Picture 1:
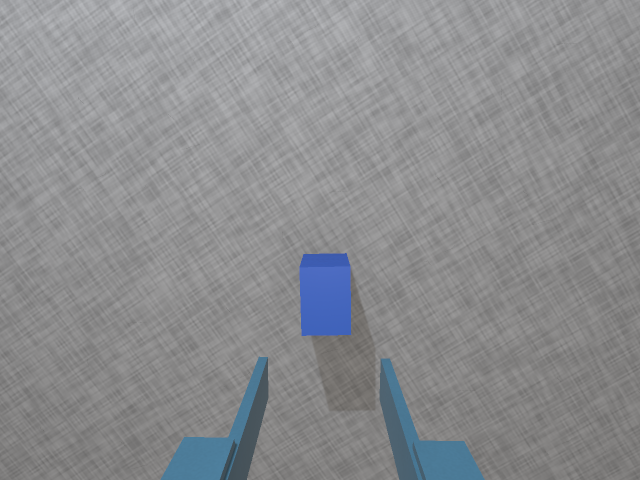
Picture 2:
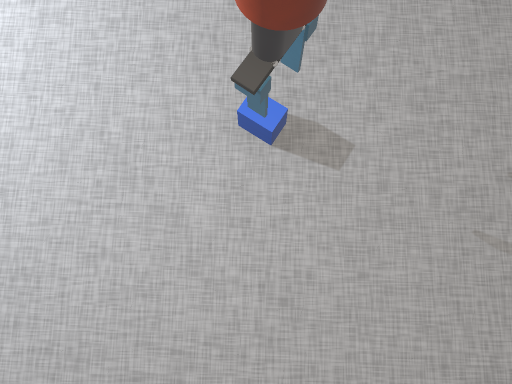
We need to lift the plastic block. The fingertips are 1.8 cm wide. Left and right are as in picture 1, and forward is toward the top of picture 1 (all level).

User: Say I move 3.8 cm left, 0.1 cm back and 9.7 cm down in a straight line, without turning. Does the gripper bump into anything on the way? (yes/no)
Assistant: yes
